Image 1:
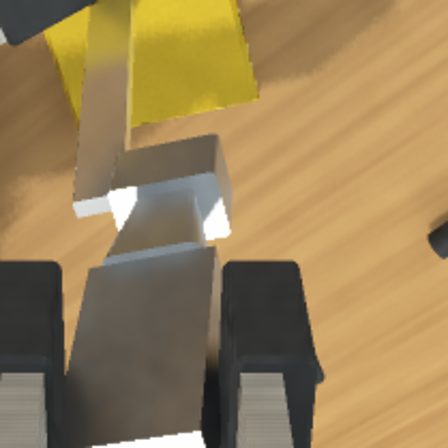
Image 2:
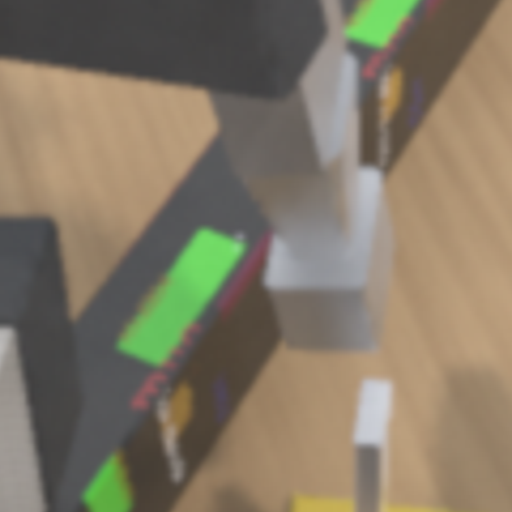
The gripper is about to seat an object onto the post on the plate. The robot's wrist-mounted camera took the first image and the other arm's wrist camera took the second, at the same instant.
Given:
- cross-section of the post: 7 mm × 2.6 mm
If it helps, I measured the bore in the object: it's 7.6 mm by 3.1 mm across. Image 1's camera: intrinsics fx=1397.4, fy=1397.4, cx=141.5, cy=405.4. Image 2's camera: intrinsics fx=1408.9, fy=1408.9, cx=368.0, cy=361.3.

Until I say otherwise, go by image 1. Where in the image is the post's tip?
(99, 205)
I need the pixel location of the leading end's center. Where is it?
(175, 172)
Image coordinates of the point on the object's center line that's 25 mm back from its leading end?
(160, 278)
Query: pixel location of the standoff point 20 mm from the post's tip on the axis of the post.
(93, 304)
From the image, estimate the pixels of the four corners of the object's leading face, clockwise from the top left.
(115, 151), (218, 131), (234, 193), (133, 212)
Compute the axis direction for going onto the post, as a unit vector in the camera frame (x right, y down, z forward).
[0.02, -0.71, 0.70]
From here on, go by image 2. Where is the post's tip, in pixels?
(372, 411)
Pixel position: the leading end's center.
(342, 294)
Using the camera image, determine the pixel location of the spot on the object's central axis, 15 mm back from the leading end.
(315, 194)
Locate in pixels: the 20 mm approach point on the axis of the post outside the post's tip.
(374, 279)
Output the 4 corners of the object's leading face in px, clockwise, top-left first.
(305, 239), (395, 239), (380, 354), (286, 352)
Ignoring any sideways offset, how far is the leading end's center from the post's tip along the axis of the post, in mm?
2.3 mm
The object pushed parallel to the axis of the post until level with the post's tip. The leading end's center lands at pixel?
(342, 309)
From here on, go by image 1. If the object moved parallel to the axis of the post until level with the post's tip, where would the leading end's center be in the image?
(175, 162)
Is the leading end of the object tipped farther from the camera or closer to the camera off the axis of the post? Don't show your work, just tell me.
Farther
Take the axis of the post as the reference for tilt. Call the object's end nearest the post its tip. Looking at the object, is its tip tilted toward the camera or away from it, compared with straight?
away
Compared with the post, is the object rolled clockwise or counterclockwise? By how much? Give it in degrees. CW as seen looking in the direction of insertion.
0.4° counterclockwise
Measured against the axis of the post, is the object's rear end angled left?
Yes
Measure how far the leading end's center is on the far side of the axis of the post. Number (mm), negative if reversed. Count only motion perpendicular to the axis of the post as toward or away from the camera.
-7.4
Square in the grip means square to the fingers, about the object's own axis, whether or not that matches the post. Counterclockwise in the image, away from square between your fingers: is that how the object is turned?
Yes
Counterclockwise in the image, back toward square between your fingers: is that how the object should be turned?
No
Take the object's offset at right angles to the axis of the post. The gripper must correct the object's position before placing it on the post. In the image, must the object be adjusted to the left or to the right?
To the left
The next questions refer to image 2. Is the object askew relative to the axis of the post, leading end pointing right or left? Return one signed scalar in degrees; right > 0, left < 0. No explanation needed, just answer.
8.2
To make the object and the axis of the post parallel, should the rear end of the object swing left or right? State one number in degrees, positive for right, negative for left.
8.2
